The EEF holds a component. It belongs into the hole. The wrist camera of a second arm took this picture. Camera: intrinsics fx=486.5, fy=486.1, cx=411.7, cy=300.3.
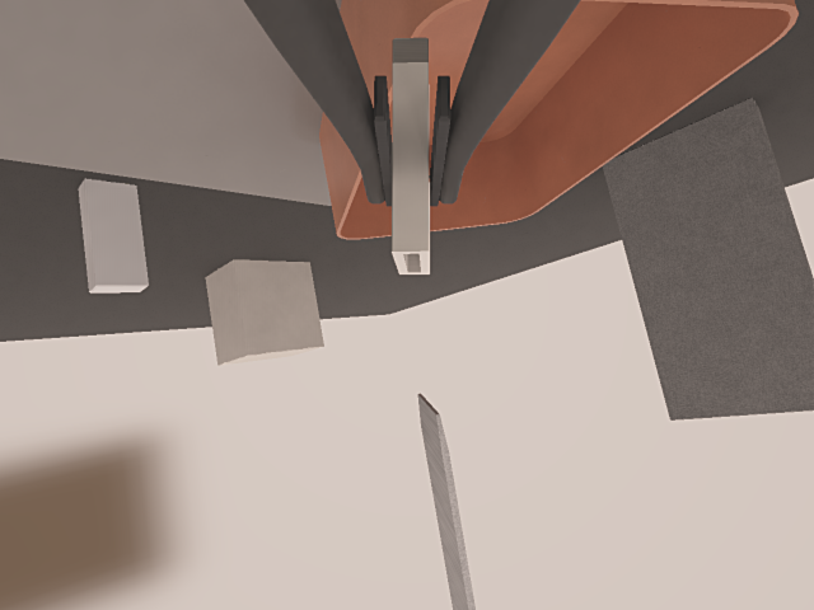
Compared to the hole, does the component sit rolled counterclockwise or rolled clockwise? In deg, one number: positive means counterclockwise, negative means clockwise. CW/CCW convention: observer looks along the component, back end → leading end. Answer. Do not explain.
-13
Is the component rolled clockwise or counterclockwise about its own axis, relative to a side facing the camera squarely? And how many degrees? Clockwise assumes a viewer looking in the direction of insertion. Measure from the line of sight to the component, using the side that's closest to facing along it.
clockwise, 11 degrees
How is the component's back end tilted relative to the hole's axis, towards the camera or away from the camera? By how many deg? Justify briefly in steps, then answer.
If it were straight, the component would be seen about 95° from end-on
It's seen about 108° from end-on
Its back end leans 108 - 95 = 13° away from the camera, so its leading end points towards the camera
Answer: away, 13 degrees
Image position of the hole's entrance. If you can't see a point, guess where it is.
(413, 264)
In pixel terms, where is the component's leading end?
(427, 403)
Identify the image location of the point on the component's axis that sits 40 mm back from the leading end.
(456, 571)
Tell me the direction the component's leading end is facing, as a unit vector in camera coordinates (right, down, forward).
[-0.17, -0.98, -0.10]
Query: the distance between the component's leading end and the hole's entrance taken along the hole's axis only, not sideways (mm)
30.9 mm
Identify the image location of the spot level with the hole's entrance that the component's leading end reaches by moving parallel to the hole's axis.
(427, 265)
